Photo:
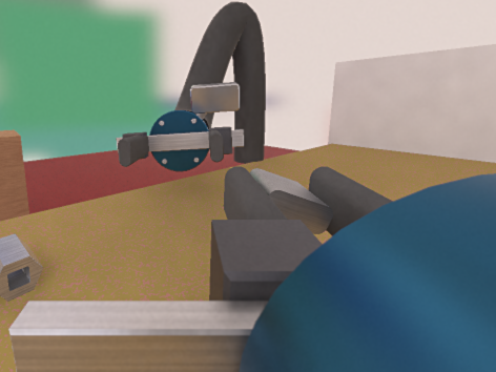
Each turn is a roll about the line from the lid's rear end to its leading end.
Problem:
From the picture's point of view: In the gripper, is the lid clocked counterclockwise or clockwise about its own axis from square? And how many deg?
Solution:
Clockwise, 19°

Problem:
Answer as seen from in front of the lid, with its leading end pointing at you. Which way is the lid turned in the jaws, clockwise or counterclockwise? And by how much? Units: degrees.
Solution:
Counterclockwise, 19°

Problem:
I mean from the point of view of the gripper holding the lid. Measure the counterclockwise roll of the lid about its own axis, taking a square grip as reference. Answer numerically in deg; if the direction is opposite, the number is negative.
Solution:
-19
